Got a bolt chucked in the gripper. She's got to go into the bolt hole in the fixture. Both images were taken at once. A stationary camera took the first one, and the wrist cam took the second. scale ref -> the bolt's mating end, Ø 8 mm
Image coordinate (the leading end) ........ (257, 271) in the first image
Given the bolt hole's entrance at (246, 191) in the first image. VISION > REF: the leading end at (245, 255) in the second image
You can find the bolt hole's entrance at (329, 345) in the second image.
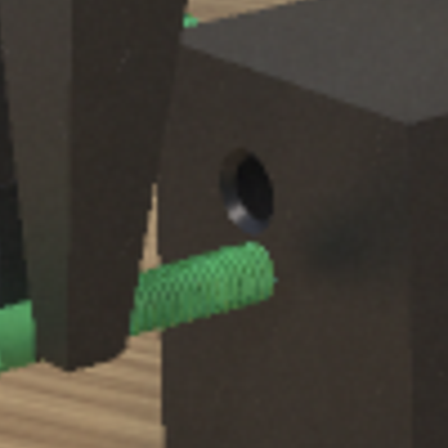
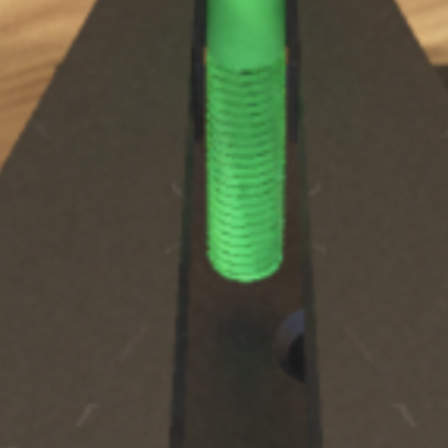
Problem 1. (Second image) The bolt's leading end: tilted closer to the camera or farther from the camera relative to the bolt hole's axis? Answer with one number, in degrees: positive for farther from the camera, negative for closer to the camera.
0

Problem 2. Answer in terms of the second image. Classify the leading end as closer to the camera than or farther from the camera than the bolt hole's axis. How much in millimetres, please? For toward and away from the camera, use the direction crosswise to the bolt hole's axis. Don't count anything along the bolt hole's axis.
farther, 7.3 mm

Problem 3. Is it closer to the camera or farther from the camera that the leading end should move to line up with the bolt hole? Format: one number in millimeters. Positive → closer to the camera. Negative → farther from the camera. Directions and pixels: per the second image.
7.3
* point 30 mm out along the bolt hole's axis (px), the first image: (63, 238)
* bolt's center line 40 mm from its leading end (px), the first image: (7, 339)
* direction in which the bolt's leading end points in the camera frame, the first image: [0.84, -0.15, 0.53]
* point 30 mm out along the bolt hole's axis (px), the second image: (336, 113)
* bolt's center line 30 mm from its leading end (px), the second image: (245, 21)
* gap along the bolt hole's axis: 5.2 mm
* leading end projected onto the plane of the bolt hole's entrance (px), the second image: (245, 293)
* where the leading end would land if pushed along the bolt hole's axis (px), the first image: (288, 262)
